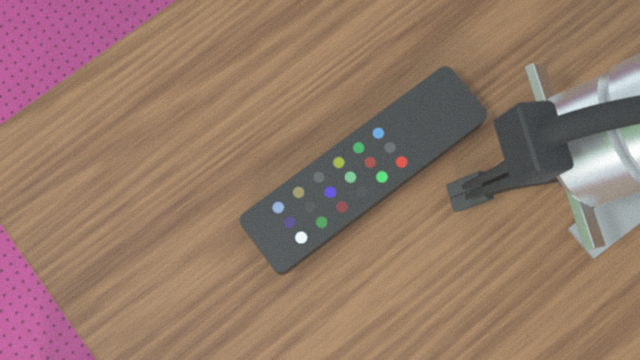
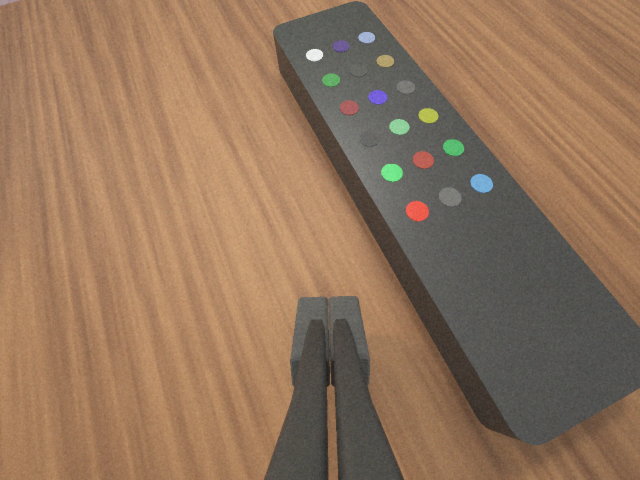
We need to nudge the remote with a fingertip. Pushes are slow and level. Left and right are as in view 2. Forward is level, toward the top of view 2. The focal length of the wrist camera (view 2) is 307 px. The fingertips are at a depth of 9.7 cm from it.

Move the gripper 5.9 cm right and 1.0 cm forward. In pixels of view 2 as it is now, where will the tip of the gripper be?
[511, 275]

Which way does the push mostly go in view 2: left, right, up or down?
right

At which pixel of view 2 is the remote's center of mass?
[410, 167]

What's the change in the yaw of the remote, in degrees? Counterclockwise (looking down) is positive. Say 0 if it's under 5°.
24

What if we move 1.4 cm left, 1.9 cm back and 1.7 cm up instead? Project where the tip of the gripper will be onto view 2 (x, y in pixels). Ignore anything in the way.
[270, 375]

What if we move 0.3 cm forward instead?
[328, 299]
